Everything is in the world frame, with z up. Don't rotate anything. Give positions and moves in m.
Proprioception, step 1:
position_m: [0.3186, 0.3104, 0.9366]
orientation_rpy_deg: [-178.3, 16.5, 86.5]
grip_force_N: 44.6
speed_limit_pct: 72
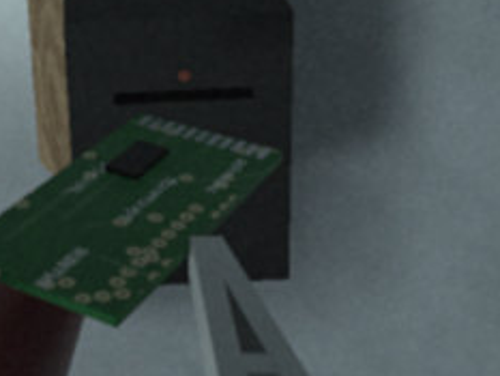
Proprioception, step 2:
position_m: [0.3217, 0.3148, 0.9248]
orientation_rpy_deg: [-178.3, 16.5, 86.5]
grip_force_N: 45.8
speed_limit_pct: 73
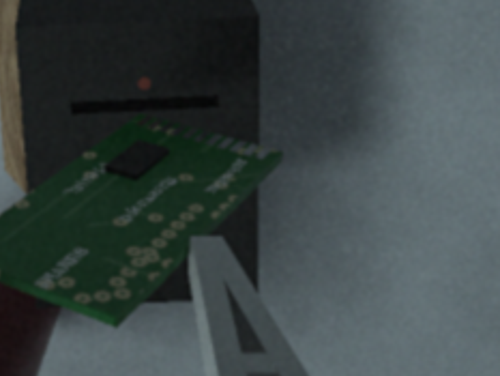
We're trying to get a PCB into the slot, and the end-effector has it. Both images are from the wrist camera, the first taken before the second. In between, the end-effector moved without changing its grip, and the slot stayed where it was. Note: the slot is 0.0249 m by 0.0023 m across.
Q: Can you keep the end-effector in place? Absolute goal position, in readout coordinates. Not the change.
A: [0.3217, 0.3148, 0.9248]

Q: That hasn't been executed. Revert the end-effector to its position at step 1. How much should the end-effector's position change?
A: [-0.0031, -0.0044, 0.0118]
